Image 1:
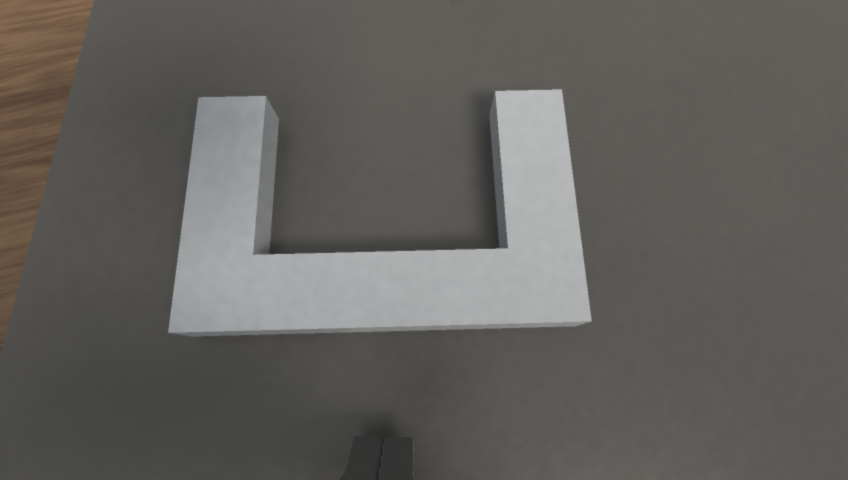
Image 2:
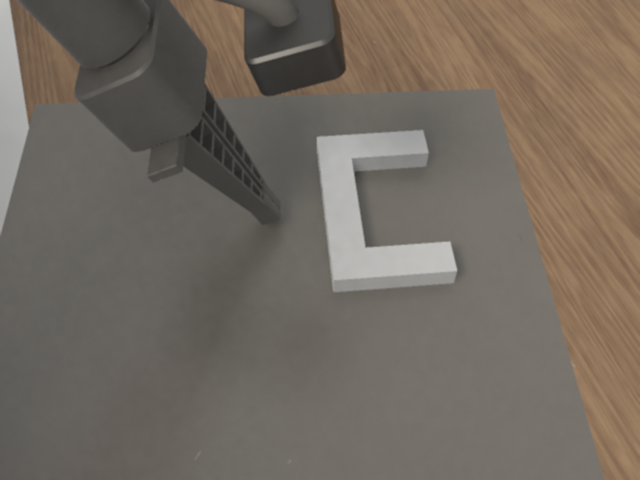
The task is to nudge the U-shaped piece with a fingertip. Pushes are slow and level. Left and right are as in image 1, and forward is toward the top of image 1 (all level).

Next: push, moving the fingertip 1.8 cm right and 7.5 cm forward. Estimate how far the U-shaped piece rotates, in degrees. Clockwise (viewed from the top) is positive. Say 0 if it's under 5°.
-25

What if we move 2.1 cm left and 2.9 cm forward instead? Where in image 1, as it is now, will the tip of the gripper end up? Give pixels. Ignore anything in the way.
[310, 348]
